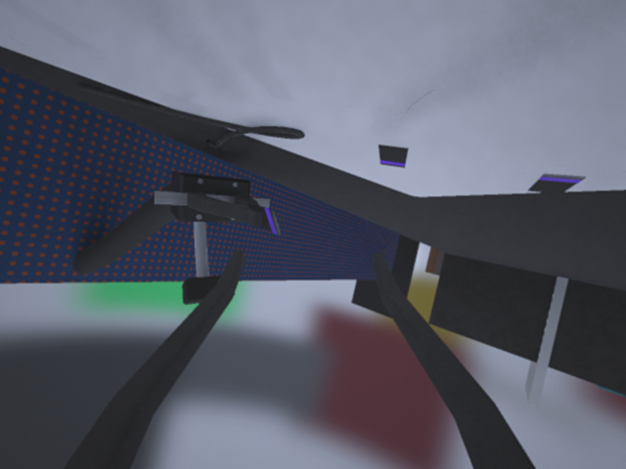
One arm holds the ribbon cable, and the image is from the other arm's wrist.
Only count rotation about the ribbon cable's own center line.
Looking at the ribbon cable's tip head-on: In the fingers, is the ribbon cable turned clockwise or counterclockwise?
counterclockwise

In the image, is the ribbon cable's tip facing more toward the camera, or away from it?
toward

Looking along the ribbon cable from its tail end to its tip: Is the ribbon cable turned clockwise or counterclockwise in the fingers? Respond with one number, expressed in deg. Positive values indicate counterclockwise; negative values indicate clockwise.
-25

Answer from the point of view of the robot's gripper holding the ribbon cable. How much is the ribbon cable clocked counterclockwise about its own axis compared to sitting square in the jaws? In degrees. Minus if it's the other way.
-25
